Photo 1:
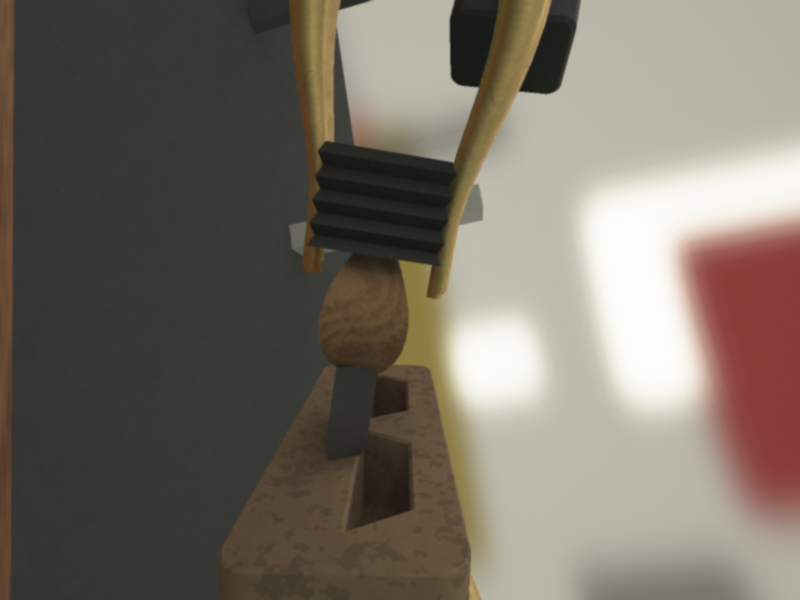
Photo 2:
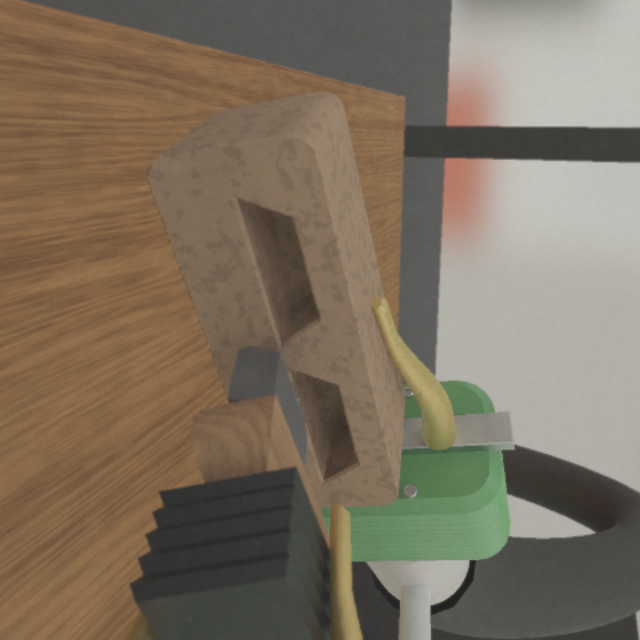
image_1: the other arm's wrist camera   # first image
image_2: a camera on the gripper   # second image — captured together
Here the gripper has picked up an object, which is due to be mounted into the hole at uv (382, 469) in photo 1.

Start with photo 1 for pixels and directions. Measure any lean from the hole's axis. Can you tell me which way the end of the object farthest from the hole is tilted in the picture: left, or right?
Right

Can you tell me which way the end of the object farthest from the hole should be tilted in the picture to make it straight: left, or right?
Left

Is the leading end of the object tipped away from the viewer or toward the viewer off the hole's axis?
away

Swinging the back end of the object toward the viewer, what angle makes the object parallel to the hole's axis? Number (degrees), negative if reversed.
-3.2

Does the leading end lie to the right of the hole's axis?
no

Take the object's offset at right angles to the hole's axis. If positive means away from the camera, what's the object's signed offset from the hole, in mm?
+17.4 mm
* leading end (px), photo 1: (349, 431)
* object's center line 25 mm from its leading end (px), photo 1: (363, 338)
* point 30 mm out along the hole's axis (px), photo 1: (384, 336)
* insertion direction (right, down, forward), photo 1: [-0.01, 0.99, 0.14]
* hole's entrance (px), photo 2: (326, 428)
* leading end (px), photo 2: (279, 385)
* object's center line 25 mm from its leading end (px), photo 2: (270, 458)
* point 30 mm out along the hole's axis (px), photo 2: (305, 520)
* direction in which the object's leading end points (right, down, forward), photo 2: [0.00, -0.46, 0.89]
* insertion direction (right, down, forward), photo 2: [0.14, -0.44, 0.88]
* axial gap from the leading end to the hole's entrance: 1.2 mm
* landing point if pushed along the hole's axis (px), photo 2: (280, 382)
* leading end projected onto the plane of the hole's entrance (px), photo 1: (349, 436)
